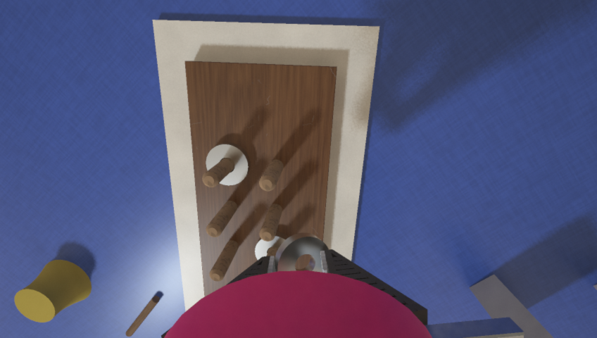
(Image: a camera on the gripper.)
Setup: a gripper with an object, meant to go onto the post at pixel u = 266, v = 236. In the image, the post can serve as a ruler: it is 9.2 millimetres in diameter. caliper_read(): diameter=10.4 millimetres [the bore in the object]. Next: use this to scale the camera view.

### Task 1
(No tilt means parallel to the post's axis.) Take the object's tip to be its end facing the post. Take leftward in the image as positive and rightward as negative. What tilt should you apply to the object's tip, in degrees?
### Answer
-21°
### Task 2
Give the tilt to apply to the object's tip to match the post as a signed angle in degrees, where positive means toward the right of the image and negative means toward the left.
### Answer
+21°
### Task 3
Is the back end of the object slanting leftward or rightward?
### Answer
It slants rightward.
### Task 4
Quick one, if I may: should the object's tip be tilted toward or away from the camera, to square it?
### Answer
Toward
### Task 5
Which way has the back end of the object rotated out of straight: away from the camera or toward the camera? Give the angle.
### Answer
Toward the camera, 17°
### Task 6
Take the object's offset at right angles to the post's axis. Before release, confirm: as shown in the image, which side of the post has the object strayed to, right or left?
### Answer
Right
